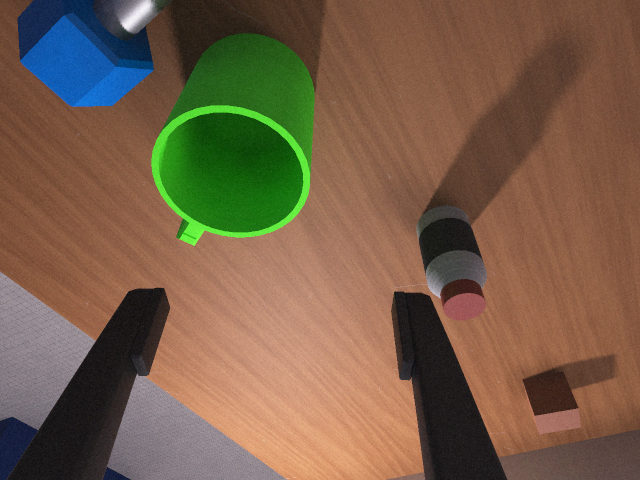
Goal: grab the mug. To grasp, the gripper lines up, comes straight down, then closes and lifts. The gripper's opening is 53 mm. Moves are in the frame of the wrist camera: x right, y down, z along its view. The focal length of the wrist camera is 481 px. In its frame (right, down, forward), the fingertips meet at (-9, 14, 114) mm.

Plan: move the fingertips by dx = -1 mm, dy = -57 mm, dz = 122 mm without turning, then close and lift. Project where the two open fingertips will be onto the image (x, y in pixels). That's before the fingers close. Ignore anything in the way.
(244, 150) and (352, 152)

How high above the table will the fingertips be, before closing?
92 mm

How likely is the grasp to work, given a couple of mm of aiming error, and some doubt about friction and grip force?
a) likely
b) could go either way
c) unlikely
b

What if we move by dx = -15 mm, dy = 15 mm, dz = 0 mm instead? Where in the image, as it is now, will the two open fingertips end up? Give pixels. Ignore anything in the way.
(106, 360) and (330, 364)

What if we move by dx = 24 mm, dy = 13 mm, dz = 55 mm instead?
(286, 315) and (437, 317)

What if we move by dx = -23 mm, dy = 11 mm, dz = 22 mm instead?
(110, 325) and (297, 328)

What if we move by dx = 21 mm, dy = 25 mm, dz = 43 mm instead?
(273, 356) and (435, 359)

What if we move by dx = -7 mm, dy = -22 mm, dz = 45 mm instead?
(188, 215) and (349, 217)

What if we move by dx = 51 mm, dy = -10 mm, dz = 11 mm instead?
(376, 255) and (582, 258)

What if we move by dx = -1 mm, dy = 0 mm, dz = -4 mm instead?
(156, 299) and (389, 302)
